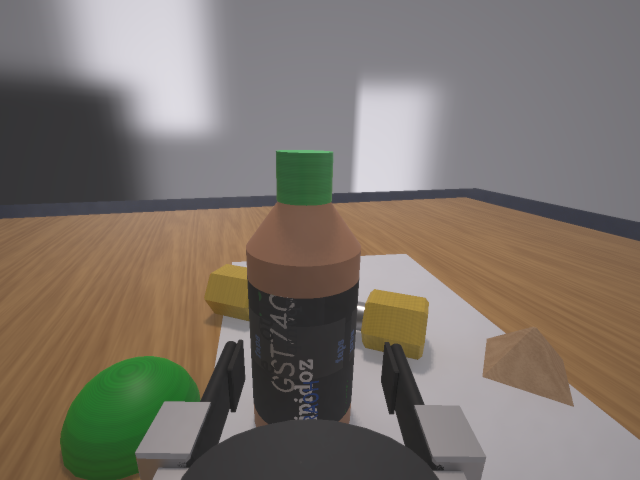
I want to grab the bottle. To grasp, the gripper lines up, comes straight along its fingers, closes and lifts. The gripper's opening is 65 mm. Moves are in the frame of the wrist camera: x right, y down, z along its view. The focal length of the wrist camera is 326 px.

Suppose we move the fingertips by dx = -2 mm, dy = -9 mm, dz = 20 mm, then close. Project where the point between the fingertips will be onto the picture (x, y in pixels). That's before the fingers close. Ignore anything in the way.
(311, 329)

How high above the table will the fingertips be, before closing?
68 mm

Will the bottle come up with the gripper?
No.
